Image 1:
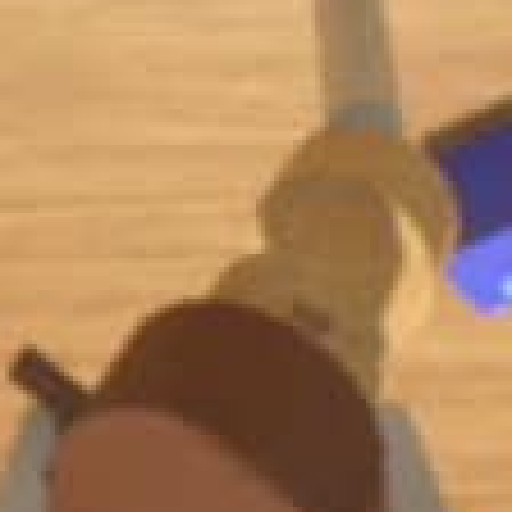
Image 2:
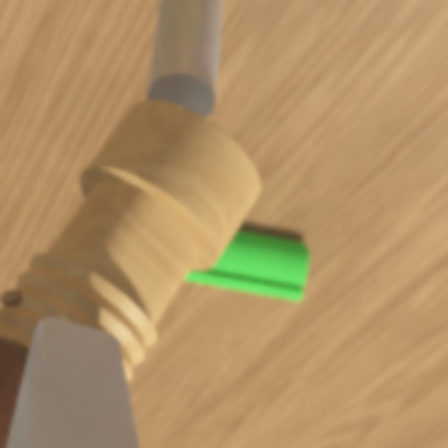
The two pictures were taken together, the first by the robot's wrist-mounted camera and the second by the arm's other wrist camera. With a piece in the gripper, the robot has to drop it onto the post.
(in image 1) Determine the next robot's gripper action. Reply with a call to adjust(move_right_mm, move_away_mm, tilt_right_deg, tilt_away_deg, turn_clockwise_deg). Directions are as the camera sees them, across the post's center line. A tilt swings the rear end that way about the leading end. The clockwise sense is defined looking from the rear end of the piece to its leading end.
adjust(0.6, -2.8, 20, 22, 0)
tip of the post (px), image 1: [364, 128]
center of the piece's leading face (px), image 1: [368, 204]
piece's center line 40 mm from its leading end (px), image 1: [243, 435]
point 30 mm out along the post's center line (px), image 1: [392, 348]
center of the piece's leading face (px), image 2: [193, 153]
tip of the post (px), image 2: [180, 100]
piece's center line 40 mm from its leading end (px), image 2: [33, 387]
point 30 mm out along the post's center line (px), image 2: [163, 257]
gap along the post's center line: 9.4 mm
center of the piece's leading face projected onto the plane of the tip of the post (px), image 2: [197, 108]
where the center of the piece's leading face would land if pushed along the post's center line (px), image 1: [361, 143]
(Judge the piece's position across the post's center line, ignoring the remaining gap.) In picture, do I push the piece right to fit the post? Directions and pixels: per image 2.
No
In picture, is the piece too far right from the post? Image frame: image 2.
Yes
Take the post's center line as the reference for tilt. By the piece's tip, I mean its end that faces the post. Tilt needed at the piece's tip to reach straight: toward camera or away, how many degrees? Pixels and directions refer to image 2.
Away, 15°
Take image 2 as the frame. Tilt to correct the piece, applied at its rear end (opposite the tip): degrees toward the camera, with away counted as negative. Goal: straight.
15°
